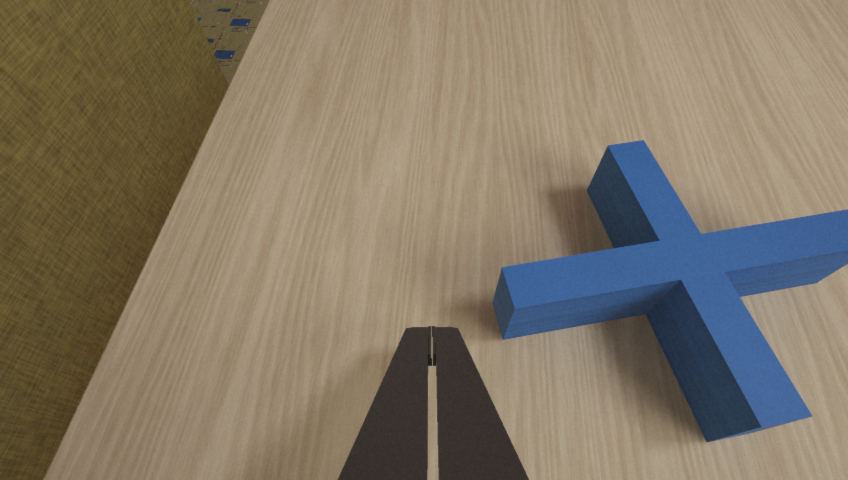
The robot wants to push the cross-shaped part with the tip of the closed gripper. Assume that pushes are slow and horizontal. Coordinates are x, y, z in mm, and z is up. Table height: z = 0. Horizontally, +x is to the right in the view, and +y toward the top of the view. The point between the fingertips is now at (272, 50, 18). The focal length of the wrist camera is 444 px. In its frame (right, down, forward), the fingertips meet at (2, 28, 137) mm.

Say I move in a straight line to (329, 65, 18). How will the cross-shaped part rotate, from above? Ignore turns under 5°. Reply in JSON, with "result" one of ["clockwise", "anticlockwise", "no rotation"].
{"result": "no rotation"}
